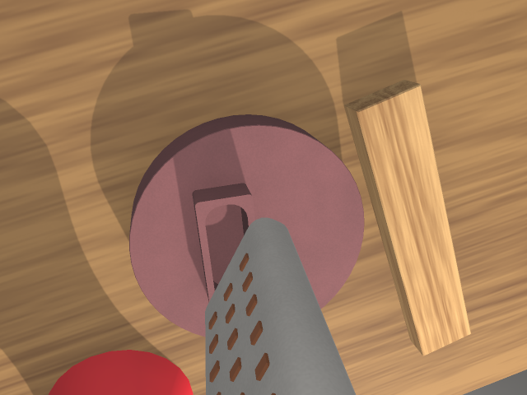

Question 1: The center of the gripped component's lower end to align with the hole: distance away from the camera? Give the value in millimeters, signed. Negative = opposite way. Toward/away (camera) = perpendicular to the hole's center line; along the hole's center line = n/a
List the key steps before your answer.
Tip at [246, 273], hole at [231, 257]
Gap along the axis ≈ 29.5 mm
Pushed straight in, it lands at [233, 237]
Its miss has a component of 18.2 px towards the camera
Scale that way ≈ 2.07 px/mm
Offset = 18.2 / 2.07 = 8.8 mm
Final answer: 8.8
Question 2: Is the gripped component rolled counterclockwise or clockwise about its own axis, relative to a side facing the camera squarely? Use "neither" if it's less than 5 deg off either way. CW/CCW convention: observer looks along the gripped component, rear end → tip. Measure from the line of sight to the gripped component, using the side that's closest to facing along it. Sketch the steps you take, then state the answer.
Across its tip, its midline runs from [229, 267] to [262, 280]
Square to the camera, that would run from [228, 277] to [263, 270]
So it's rolled about 35° clockwise
Final answer: Clockwise
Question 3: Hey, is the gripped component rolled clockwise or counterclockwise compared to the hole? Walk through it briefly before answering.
Across its tip, its midline runs from [229, 267] to [262, 280]
Matched to the hole, that would run from [228, 276] to [263, 271]
So it's rolled about 32° clockwise
Final answer: Clockwise
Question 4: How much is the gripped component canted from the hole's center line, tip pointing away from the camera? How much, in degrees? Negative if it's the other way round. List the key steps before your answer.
If it were straight, the gripped component would be seen about 33° from end-on
It's seen about 30° from end-on
Its rear end leans 33 - 30 = 3° towards the camera, so its tip points away from the camera
Final answer: 3
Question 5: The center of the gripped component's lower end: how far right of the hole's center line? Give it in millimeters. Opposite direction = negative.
3.5
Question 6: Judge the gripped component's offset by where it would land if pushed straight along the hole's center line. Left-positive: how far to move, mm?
3.5 mm
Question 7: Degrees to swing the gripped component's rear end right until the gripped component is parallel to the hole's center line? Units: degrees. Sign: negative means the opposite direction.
5
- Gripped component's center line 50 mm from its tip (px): [262, 370]
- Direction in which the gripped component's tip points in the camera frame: [-0.13, -0.36, 0.93]
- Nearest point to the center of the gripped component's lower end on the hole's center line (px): [243, 296]
